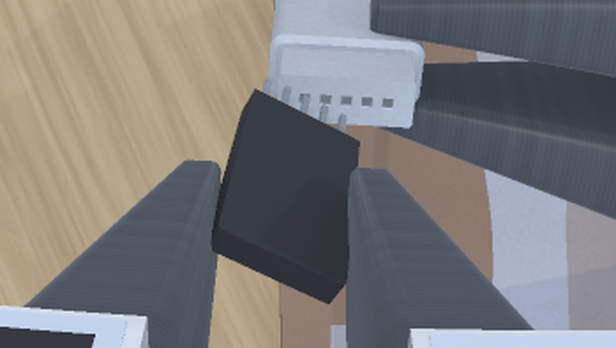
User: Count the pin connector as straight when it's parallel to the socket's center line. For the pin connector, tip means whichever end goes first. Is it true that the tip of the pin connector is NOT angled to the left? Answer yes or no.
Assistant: yes
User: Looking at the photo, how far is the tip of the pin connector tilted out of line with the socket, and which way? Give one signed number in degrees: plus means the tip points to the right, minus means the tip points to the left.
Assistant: 4°
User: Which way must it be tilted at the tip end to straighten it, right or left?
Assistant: left
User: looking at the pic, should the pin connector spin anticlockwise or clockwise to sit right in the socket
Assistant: anticlockwise
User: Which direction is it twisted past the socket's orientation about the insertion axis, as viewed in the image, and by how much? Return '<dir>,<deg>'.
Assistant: clockwise,25
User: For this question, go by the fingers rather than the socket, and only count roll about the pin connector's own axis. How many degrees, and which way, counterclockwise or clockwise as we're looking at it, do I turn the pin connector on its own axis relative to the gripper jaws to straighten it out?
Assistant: 25 degrees counterclockwise
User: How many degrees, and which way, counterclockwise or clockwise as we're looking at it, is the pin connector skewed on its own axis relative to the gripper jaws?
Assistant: 25 degrees clockwise
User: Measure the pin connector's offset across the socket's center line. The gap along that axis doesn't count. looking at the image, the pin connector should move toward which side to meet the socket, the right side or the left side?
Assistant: the right side
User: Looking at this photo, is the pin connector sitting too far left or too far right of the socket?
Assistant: It's sitting too far left.
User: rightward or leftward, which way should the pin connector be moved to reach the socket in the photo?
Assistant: rightward
